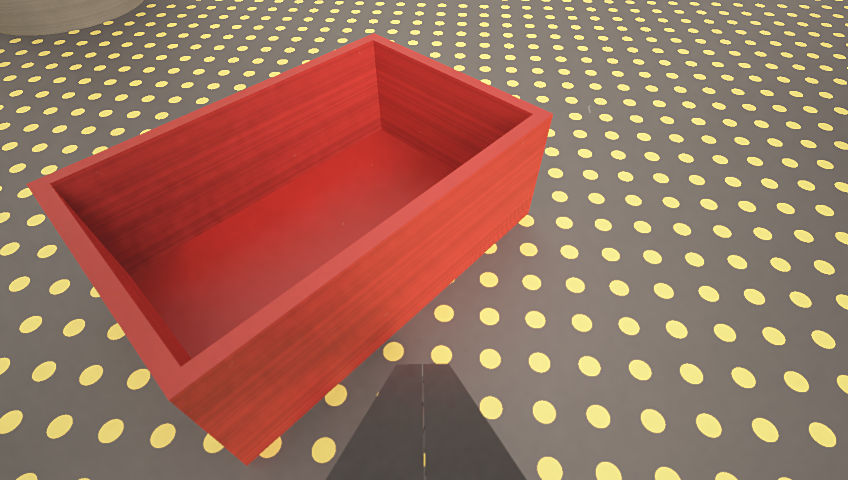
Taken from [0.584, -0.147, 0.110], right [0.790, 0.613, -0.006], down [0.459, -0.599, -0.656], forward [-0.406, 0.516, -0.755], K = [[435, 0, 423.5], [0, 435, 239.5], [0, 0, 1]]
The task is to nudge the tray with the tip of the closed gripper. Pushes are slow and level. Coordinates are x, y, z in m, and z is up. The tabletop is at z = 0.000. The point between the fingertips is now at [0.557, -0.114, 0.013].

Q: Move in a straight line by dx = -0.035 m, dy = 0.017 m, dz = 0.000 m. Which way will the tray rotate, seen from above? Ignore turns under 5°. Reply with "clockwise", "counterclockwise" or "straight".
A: straight
